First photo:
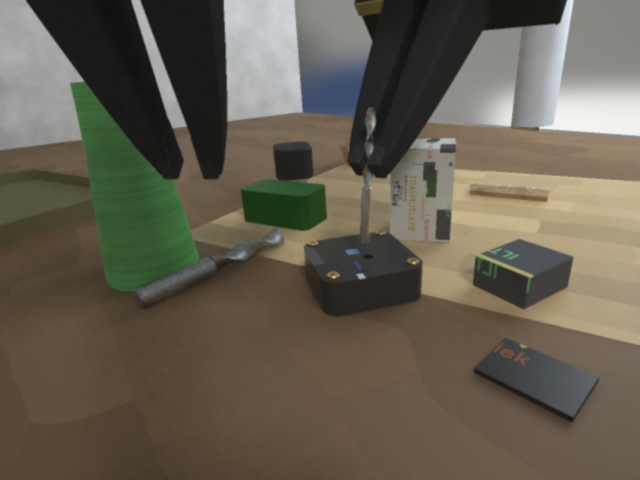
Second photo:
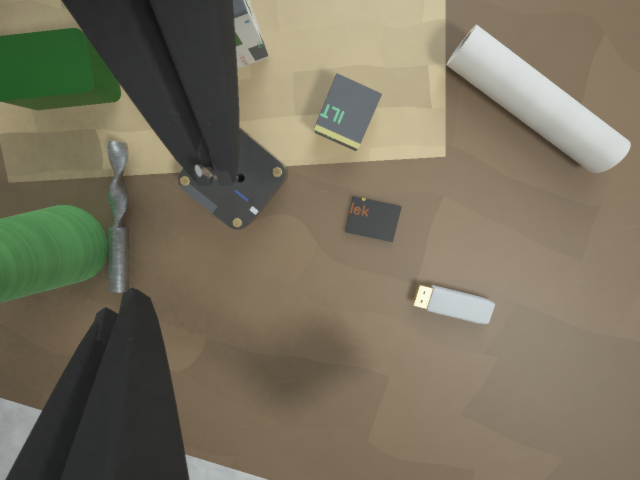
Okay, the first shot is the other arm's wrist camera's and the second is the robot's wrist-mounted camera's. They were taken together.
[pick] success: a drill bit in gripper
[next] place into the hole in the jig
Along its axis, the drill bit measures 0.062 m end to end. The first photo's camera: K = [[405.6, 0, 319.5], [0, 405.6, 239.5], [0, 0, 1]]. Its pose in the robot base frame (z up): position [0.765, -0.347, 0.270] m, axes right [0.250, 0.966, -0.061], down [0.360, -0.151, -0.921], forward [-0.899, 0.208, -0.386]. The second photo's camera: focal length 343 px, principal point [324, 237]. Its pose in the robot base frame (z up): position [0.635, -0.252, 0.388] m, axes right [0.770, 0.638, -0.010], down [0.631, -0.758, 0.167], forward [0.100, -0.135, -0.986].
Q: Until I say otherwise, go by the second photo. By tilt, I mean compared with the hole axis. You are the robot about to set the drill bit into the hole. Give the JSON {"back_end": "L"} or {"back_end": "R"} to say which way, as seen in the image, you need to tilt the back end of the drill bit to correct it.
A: {"back_end": "L"}

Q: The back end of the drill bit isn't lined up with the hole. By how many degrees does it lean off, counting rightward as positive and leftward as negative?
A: +3°

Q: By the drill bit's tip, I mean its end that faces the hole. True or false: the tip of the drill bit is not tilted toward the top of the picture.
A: True

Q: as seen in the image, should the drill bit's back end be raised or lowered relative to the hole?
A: it should be lowered.

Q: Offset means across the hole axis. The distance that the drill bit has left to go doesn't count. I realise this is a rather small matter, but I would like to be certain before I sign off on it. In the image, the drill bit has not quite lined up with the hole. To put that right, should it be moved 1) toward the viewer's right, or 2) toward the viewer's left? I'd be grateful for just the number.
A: 1
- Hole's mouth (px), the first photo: [367, 256]
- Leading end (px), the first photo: [364, 243]
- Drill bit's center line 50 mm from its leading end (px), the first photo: [369, 137]
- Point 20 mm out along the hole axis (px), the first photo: [367, 218]
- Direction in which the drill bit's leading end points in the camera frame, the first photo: [-0.01, 0.93, 0.38]
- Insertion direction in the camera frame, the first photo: [0.06, 0.92, 0.39]
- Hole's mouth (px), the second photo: [240, 178]
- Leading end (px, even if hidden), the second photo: [234, 178]
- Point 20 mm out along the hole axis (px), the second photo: [230, 177]
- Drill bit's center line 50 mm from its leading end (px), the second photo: [207, 172]
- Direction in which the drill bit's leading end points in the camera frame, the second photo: [-0.04, -0.12, 0.99]
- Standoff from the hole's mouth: 7 mm
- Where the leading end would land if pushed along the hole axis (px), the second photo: [237, 178]
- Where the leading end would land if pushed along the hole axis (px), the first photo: [364, 256]
